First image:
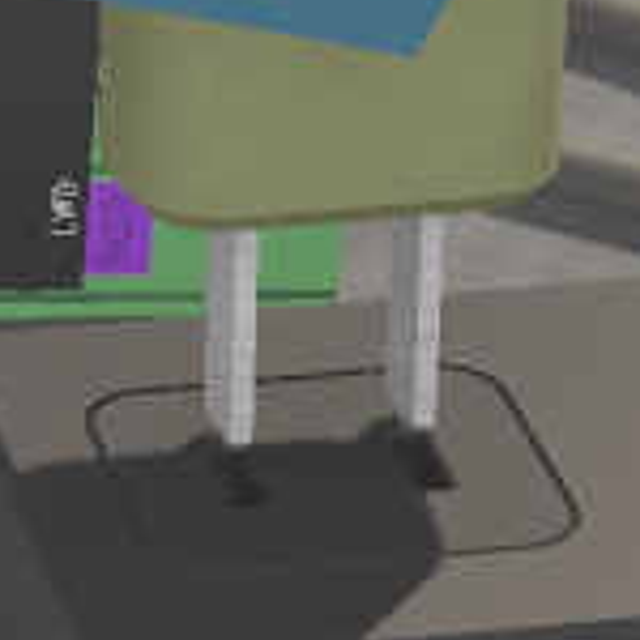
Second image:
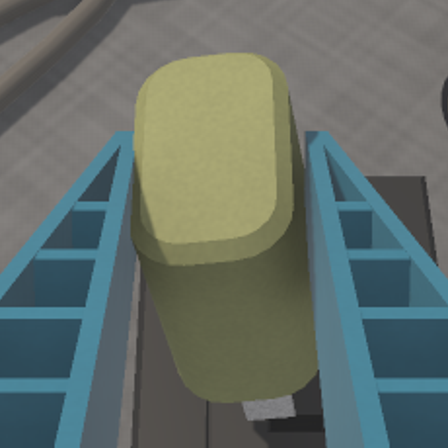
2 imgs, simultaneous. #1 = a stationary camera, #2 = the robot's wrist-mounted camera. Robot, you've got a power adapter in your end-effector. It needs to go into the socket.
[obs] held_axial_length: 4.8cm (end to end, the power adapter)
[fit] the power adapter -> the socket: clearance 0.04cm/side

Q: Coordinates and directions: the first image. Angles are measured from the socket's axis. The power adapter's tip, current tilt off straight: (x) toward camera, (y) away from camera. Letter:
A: x
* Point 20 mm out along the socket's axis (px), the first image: [355, 207]
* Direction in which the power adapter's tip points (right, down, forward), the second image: [0.17, 0.75, 0.63]
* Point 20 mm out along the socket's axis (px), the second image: [299, 292]
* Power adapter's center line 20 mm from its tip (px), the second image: [247, 286]
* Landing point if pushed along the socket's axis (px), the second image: [269, 376]
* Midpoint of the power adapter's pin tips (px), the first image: [319, 422]
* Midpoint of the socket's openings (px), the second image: [294, 376]
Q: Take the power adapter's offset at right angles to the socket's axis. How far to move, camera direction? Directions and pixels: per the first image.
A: 3 mm toward the camera.
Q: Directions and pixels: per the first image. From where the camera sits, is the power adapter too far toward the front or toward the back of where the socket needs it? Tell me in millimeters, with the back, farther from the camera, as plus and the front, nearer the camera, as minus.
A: +3 mm
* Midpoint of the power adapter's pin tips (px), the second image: [270, 370]
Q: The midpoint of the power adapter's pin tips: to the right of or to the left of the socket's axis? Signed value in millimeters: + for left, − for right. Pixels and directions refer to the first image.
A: 1
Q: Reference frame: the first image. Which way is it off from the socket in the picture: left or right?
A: Left
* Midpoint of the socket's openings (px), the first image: [330, 467]
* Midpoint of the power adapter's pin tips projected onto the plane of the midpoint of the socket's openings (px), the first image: [317, 441]
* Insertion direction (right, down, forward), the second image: [0.00, 0.77, 0.64]
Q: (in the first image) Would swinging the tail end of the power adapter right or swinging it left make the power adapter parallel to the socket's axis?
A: Right
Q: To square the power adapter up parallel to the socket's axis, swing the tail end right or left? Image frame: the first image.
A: Right
